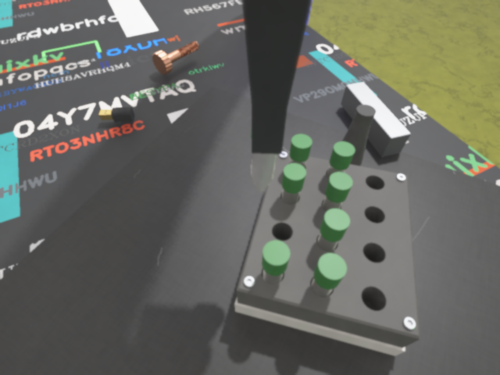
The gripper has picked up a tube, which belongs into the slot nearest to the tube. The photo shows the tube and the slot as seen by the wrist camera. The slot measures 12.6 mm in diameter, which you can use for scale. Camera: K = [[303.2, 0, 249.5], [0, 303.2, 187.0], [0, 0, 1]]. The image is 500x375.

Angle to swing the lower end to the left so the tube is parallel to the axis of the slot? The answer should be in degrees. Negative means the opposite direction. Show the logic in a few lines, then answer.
Lower end at (260, 191)
20 mm back along its center line: (263, 158)
If it were straight, that would be at (261, 163)
The difference has a component of 1.0 px to the right
At about 2.22 px/mm, that's 1.0 / 2.22 = 0.5 mm
Its top leans asin(0.5 / 20) = 1° that way, so its lower end points to the left
Answer: -1
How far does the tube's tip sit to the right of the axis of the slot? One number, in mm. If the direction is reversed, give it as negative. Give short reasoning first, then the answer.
Lower end at (260, 191), slot at (282, 231)
Gap along the axis ≈ 37.8 mm
Pushed straight in, it lands at (258, 229)
Its miss has a component of 24.2 px to the left
Scale that way ≈ 1.69 px/mm
Offset = 24.2 / 1.69 = 14.3 mm
Answer: -14.3
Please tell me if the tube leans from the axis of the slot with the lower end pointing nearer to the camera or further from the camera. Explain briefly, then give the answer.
If it were straight, the tube would be seen about 37° from end-on
It's seen about 48° from end-on
Its top leans 48 - 37 = 11° further from the camera, so its lower end points nearer to the camera
Answer: Nearer
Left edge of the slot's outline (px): (271, 230)
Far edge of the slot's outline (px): (283, 222)
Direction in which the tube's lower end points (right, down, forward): [-0.05, 0.75, 0.66]
